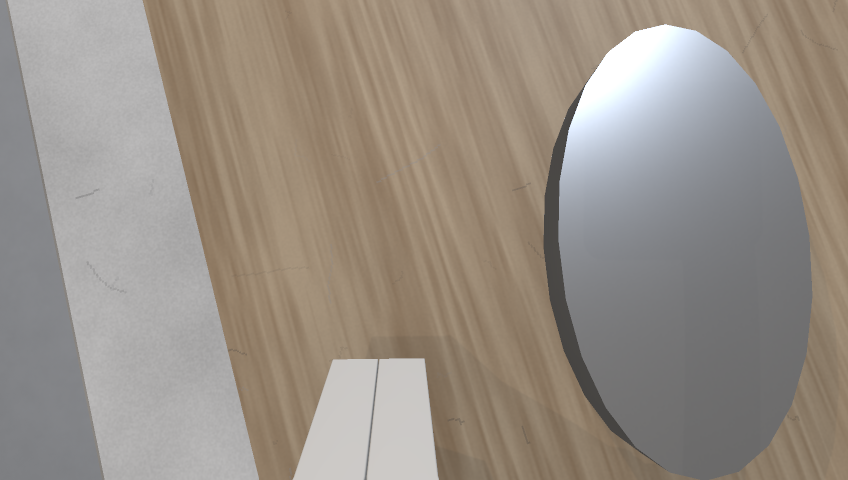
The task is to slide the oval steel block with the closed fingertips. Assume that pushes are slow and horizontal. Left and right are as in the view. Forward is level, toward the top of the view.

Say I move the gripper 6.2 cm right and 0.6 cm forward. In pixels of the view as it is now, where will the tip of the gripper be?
(651, 372)

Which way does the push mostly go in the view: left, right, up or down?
right

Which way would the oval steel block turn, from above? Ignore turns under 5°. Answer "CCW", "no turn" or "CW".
CCW
